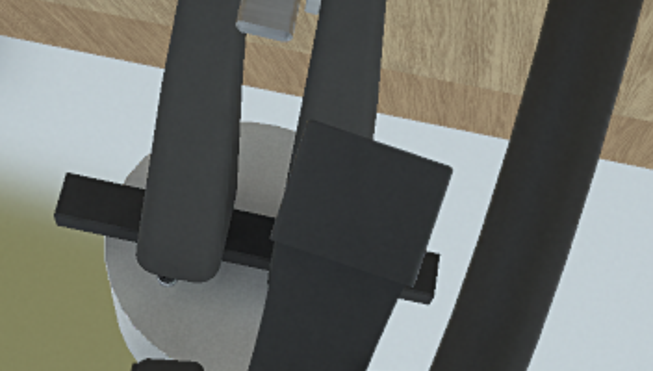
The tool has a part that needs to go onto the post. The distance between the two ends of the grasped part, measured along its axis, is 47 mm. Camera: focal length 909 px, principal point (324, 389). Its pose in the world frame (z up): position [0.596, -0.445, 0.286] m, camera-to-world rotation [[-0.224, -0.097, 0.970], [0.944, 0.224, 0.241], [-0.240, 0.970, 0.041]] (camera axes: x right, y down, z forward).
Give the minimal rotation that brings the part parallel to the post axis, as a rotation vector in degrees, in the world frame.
[-3, -21, -1]
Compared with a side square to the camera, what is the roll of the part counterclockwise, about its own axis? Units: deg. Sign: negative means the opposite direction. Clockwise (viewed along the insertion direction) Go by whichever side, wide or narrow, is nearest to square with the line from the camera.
1
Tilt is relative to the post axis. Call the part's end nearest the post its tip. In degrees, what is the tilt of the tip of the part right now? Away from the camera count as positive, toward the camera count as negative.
-20°
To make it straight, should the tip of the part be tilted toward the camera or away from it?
The tip should be tilted 20° away from the camera.
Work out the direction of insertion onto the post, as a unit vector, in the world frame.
[0.23, 0.00, -0.97]
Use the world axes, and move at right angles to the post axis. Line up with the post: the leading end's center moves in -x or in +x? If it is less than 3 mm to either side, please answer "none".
+x
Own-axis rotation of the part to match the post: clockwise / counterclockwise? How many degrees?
Clockwise, 4 degrees
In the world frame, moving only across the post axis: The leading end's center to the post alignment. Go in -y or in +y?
-y
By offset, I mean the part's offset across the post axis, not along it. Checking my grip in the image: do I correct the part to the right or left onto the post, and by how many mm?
Left, 15.4 mm
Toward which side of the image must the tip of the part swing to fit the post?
Left
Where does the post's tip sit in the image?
(263, 34)
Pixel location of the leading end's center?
(379, 148)
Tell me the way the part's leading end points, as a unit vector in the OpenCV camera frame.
[0.31, -0.94, -0.15]
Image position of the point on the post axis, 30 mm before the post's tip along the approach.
(209, 283)
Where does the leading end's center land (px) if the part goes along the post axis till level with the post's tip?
(396, 58)
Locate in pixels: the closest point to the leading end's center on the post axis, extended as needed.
(243, 124)
